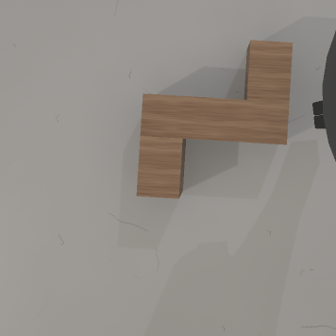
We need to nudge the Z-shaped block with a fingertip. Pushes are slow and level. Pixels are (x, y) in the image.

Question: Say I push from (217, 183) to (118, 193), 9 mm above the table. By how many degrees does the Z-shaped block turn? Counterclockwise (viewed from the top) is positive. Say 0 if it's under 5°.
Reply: -29
